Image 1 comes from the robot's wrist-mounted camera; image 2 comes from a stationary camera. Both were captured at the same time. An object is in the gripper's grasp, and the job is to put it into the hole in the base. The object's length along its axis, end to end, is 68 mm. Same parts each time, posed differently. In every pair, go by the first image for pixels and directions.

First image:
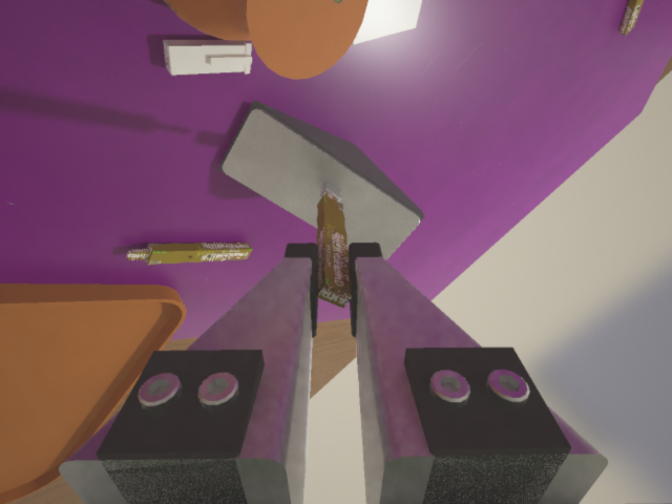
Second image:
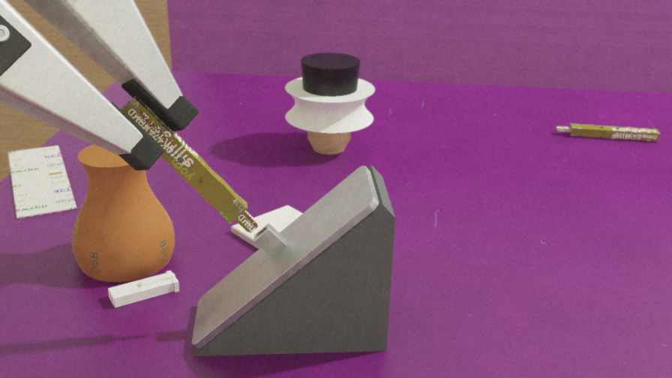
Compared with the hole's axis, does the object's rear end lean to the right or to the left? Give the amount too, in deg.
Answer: right, 1°
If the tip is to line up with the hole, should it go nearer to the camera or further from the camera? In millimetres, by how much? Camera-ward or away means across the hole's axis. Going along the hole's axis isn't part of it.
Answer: further, 1.9 mm
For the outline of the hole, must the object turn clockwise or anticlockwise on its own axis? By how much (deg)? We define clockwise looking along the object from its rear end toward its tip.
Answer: clockwise, 5°
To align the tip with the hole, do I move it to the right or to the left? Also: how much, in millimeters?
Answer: right, 0.5 mm

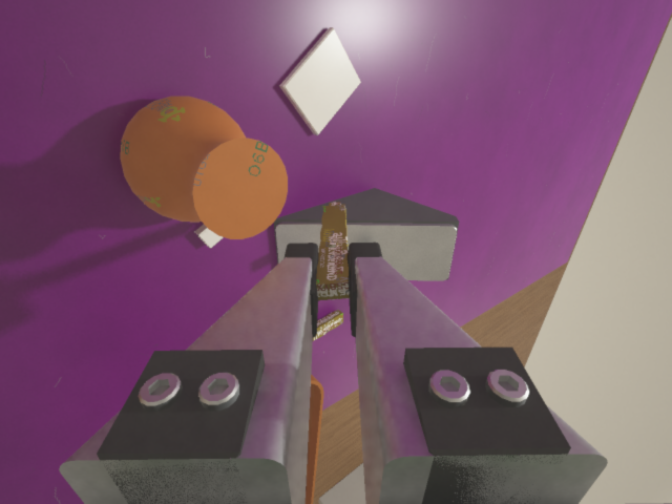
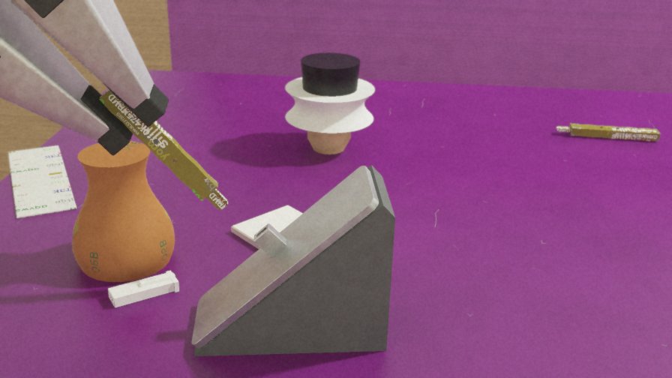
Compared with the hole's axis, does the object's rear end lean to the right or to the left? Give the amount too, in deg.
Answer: right, 2°
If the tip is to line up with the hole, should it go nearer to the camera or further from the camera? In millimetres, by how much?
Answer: further, 31.3 mm
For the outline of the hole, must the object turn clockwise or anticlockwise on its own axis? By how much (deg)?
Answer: clockwise, 5°
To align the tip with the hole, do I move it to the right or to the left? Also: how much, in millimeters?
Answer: right, 14.3 mm

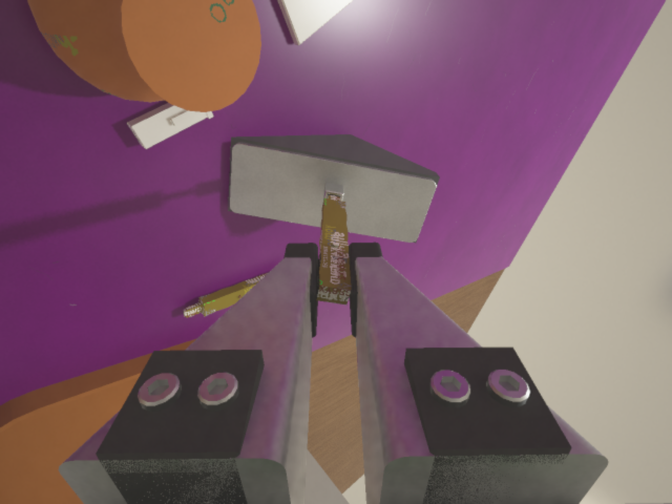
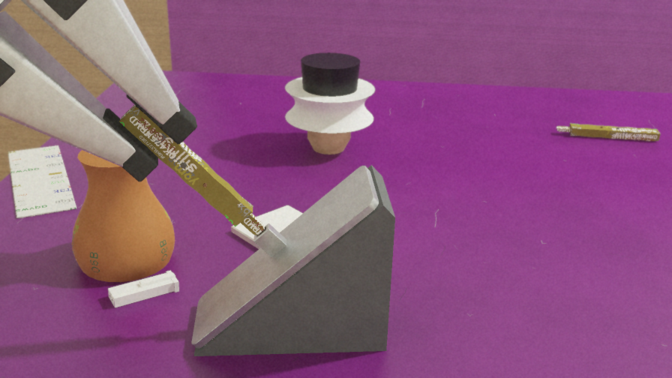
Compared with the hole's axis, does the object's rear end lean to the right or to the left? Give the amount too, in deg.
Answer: 0°
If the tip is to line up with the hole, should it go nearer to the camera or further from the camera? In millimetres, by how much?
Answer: 0.0 mm
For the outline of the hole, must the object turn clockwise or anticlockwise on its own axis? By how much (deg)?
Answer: 0°
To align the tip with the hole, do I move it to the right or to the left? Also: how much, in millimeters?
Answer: 0.0 mm
